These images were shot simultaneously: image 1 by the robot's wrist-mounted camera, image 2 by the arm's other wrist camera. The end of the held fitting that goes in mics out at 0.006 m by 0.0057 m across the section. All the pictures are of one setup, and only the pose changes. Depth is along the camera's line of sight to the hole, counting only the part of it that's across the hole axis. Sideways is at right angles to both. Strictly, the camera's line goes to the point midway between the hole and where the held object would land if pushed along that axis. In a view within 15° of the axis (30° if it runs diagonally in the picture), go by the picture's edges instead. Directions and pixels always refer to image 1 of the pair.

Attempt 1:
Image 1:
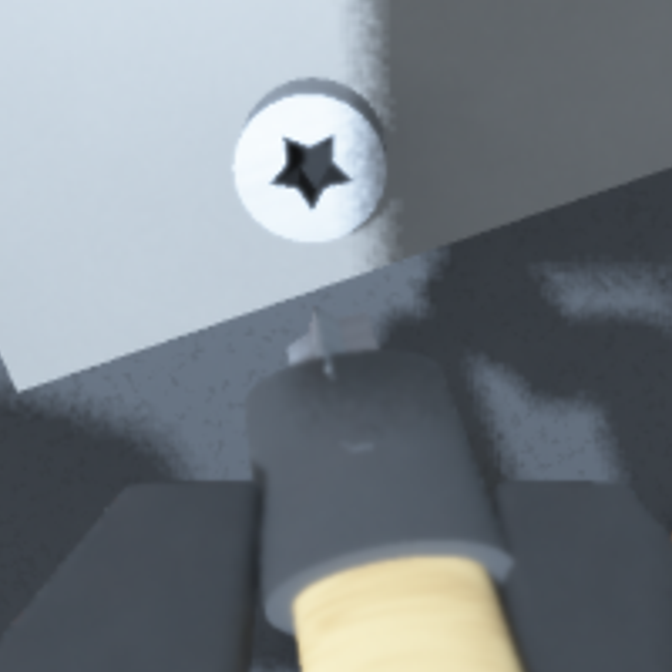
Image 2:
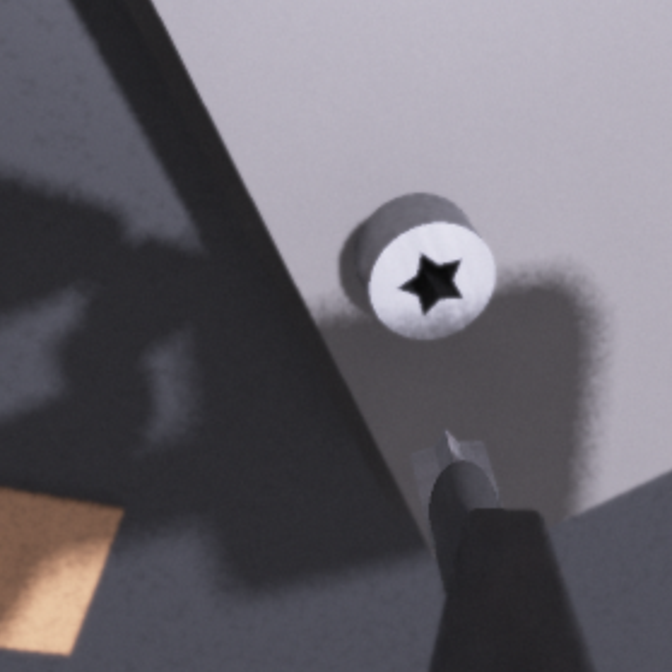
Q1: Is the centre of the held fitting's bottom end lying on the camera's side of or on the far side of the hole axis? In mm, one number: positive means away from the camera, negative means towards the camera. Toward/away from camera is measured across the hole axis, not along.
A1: +5
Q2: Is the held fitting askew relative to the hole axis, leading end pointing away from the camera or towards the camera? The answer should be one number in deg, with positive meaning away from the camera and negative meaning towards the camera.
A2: -4
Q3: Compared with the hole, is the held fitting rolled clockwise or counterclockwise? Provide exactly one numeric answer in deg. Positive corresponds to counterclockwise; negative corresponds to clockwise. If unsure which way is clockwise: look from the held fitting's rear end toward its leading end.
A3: -13
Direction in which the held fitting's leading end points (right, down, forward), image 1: [-0.14, -0.37, 0.92]

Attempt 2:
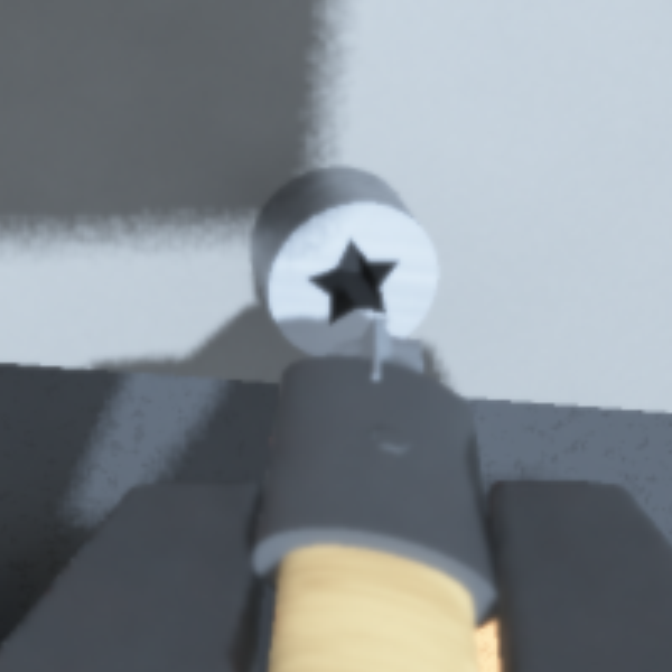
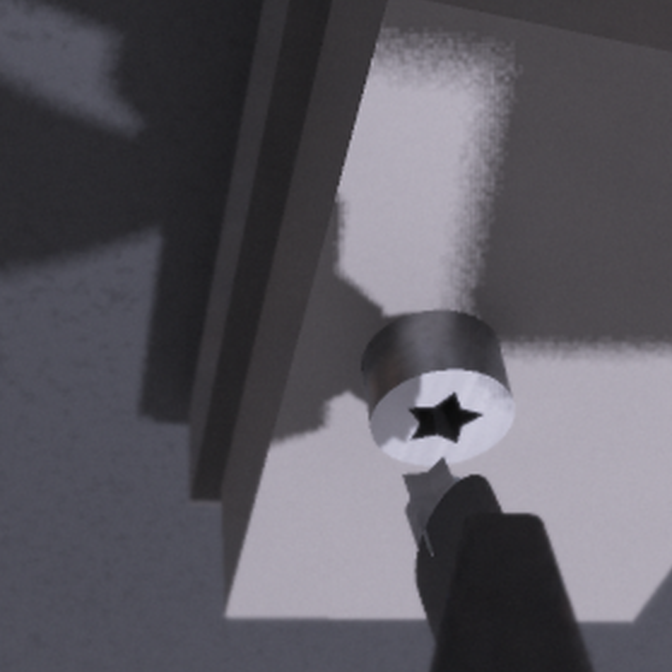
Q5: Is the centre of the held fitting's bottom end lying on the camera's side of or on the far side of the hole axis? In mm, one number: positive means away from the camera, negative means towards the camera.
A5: +2
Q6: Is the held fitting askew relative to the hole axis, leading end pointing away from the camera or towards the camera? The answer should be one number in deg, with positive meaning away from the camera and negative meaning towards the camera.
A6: +11
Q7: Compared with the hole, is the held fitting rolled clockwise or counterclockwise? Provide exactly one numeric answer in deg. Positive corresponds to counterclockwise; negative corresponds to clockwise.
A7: -3
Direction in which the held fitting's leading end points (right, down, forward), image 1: [-0.01, -0.32, 0.95]

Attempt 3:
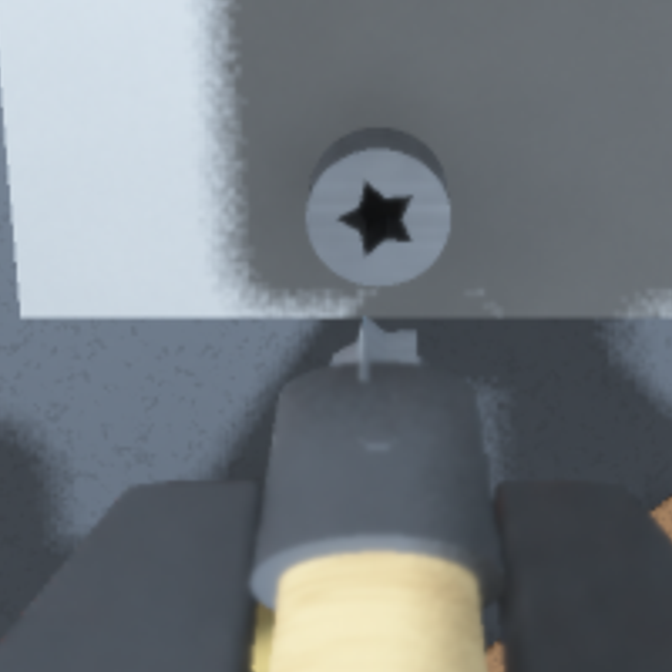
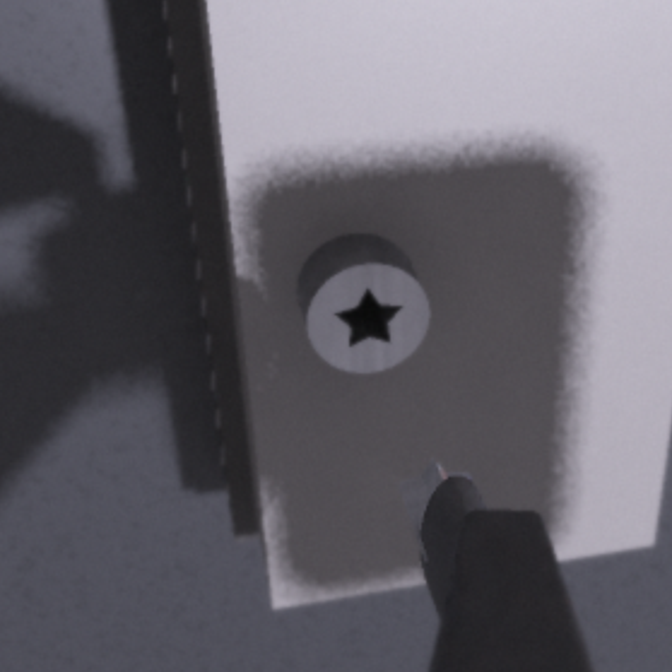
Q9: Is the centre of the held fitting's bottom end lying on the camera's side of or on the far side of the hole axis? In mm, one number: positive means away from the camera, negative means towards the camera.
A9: 0
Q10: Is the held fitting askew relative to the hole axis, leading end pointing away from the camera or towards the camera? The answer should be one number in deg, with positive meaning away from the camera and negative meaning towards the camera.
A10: 0
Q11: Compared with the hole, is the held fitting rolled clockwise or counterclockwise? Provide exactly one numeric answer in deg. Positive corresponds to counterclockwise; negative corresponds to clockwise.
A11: 0
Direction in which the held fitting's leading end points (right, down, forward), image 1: [-0.01, -0.32, 0.95]

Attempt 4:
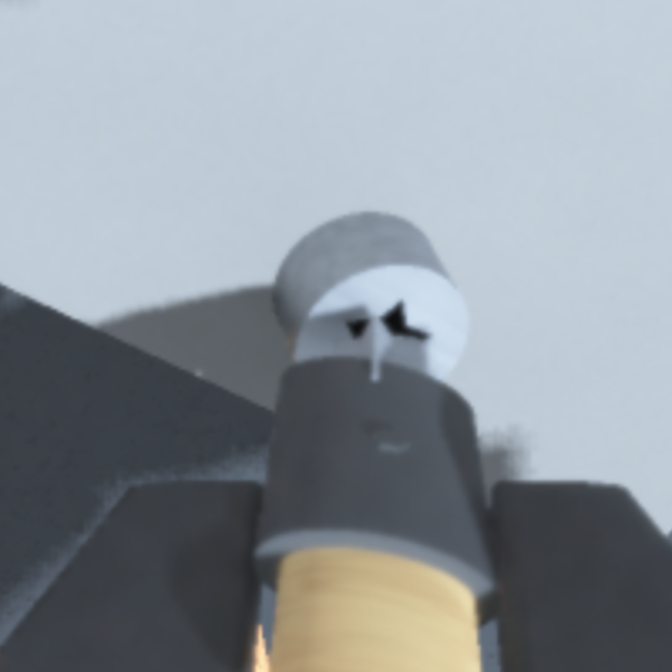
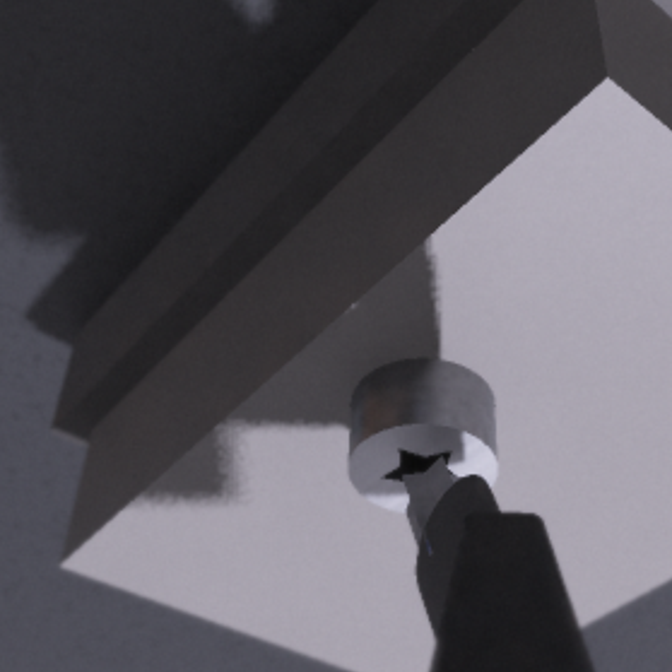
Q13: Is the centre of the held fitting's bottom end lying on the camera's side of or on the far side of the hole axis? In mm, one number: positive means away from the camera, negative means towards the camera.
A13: -1
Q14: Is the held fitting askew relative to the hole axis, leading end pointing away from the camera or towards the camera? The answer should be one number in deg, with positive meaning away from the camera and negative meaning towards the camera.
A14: +18
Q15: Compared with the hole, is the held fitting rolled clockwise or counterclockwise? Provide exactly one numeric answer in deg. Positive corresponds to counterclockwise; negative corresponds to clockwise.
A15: +24
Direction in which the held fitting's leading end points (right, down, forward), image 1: [-0.01, -0.32, 0.95]
